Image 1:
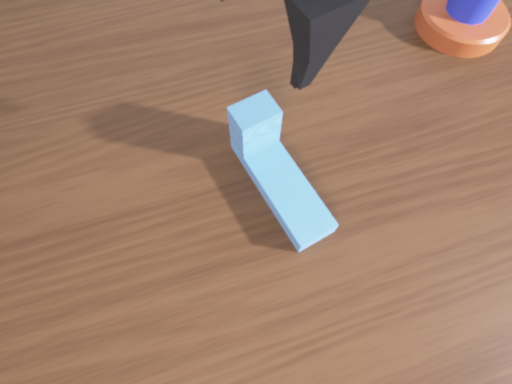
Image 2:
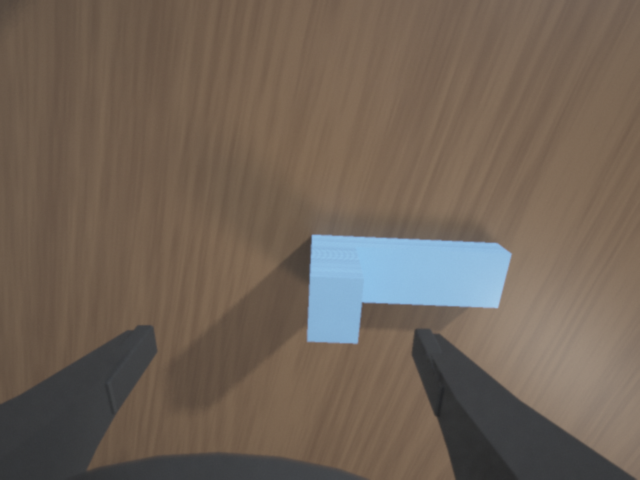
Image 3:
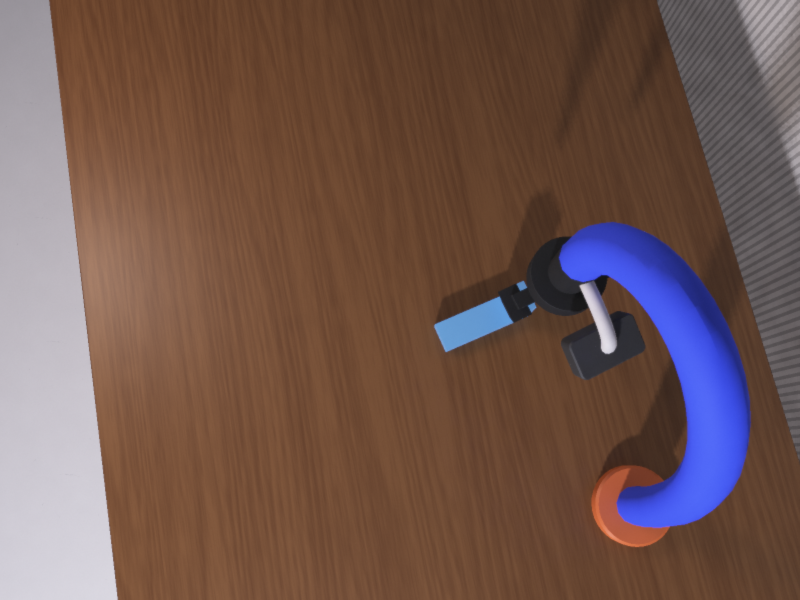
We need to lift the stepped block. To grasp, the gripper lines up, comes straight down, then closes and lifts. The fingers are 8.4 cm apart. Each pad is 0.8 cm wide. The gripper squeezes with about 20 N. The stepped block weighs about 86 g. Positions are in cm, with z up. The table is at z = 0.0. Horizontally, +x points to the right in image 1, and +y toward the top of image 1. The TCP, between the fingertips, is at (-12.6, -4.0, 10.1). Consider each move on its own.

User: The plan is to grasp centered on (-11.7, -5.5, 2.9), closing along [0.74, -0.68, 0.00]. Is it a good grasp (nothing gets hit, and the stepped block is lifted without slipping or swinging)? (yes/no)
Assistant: yes

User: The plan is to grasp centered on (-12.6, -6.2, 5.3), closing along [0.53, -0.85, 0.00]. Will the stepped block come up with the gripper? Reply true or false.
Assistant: true

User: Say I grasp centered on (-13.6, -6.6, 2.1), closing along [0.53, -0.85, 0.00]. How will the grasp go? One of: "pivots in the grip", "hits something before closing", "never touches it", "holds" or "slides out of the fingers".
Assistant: holds

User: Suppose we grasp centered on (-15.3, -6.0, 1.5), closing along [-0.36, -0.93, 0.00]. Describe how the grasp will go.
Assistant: It slips out as the fingers close.

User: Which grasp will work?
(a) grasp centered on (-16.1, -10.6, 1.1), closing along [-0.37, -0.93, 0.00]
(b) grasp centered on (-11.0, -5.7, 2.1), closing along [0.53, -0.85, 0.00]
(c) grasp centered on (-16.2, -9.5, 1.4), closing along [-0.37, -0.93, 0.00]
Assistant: (b)

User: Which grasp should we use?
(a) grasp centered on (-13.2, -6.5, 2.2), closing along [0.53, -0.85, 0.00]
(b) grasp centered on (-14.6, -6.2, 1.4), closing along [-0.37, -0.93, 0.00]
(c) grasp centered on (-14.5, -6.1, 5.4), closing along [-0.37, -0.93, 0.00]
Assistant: (a)
